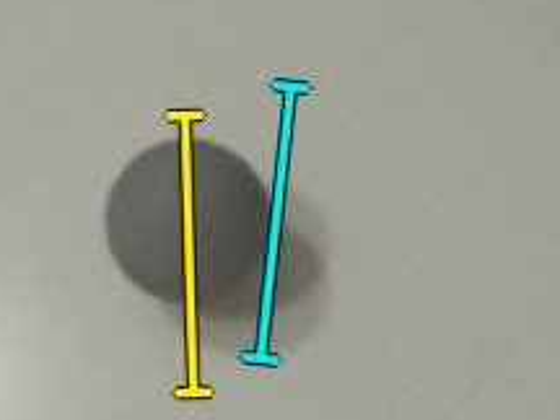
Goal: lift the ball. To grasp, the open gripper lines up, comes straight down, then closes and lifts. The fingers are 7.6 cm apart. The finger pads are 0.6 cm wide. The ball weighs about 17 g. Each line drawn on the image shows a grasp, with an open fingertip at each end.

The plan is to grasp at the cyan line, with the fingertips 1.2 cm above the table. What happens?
A finger catches its edge, and pushes it aside.
